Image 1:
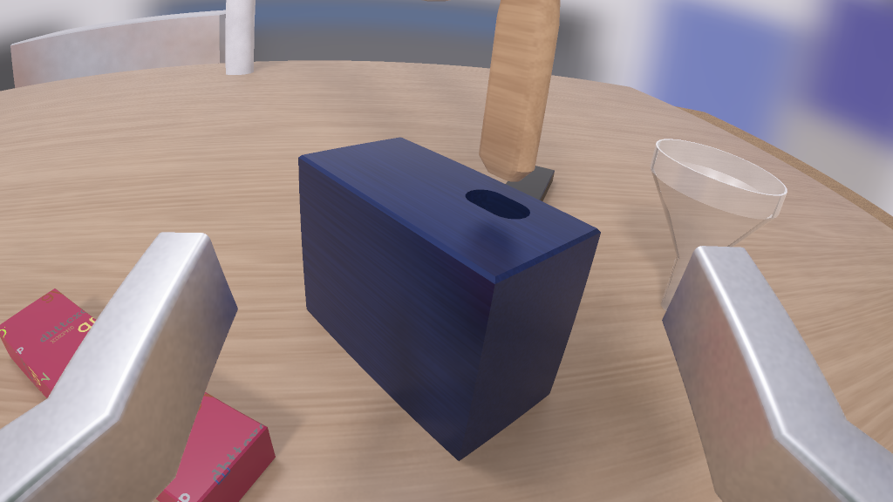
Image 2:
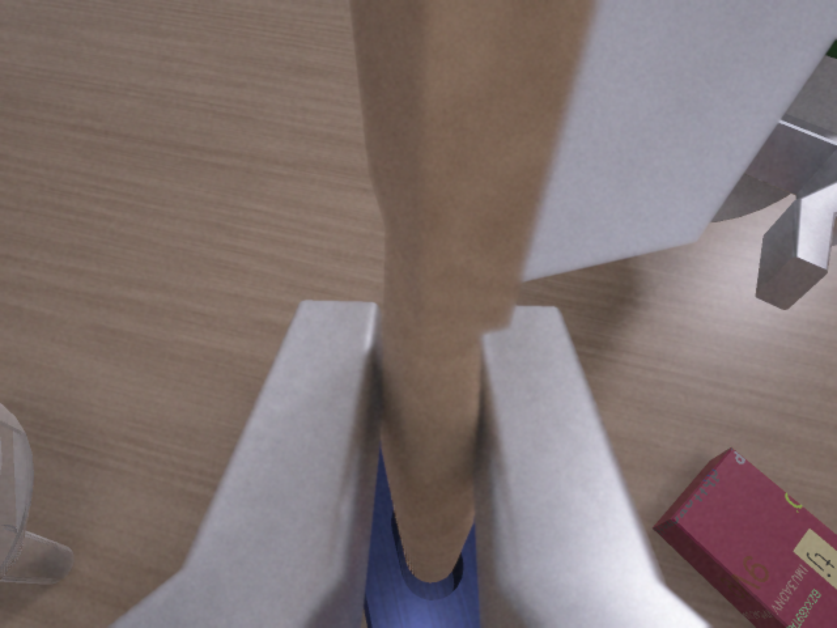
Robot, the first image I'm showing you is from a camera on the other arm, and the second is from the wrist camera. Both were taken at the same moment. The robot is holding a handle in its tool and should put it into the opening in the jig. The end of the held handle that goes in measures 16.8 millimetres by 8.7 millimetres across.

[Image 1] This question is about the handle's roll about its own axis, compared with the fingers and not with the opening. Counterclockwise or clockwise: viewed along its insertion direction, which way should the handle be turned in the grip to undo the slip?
It should be turned clockwise in the grip.

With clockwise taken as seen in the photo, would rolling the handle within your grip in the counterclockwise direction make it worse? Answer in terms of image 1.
Yes

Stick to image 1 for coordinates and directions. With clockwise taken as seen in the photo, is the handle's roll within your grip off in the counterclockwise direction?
Yes
